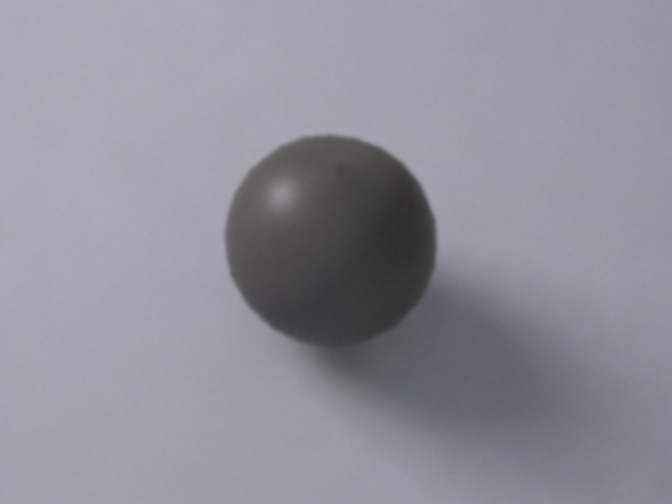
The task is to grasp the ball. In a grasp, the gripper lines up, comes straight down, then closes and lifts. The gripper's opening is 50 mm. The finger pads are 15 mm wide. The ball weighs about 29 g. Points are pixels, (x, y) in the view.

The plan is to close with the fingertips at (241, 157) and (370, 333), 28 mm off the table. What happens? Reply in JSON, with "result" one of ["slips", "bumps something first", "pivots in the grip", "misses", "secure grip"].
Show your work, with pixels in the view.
Way in: clear.
The fingers overlap it by 18 mm from their tips.
Width at the pads: 43 mm
Once gripped, the pads press on it about 10° from head-on.
Weight: about 29 g
Center of mass: (329, 238), 8 mm horizontally from the middle of where it's gripped
The pads can hold that.
Answer: {"result": "secure grip"}
